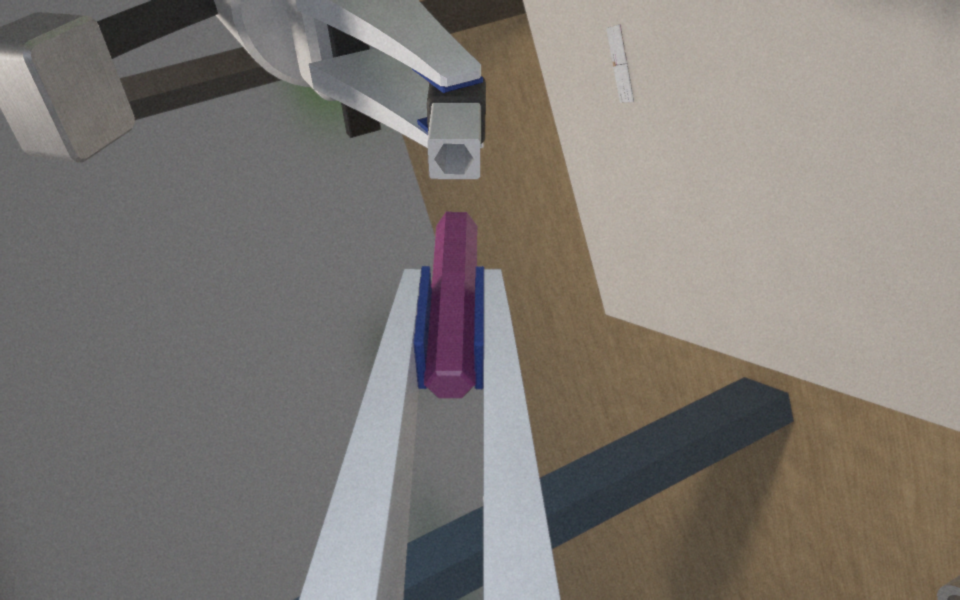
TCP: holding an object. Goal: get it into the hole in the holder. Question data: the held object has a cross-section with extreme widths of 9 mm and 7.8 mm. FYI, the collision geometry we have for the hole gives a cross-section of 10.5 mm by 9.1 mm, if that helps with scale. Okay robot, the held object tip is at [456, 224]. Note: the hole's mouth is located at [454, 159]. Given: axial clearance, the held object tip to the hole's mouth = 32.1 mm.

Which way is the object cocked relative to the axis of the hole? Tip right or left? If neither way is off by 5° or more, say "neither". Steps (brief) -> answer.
Tip at [456, 224]
30 mm back along its center line: [452, 326]
If it were straight, that would be at [451, 321]
The difference has a component of 0.7 px right
At about 5.32 px/mm, that's 0.7 / 5.32 = 0.1 mm
Its rear end leans asin(0.1 / 30) = 0° that way
=> neither
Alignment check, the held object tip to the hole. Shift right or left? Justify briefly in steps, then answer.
Tip at [456, 224], hole at [454, 159]
Gap along the axis ≈ 32.1 mm
Pushed straight in, it lands at [460, 147]
Its miss has a component of 6.0 px right
Scale that way ≈ 3.91 px/mm
Offset = 6.0 / 3.91 = 1.5 mm
=> Left
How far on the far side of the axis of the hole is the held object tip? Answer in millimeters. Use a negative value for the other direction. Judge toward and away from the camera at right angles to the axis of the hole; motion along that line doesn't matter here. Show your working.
Tip at [456, 224], hole at [454, 159]
Gap along the axis ≈ 32.1 mm
Pushed straight in, it lands at [460, 147]
Its miss has a component of 12.3 px towards the camera
Scale that way ≈ 3.41 px/mm
Offset = 12.3 / 3.41 = 3.6 mm
=> -3.6
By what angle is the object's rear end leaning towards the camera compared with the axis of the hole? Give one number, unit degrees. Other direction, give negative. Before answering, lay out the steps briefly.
If it were straight, the object would be seen about 37° from end-on
It's seen about 40° from end-on
Its rear end leans 40 - 37 = 3° away from the camera, so its tip points towards the camera
=> -3
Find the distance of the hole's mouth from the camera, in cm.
17.6 cm
